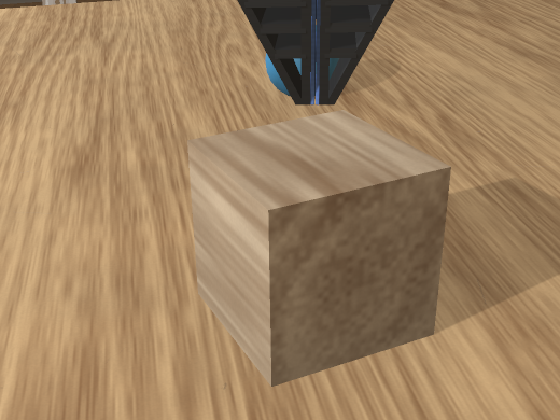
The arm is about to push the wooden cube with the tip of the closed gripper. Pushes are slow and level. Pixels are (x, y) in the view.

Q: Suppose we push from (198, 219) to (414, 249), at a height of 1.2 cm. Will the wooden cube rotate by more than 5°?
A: Yes
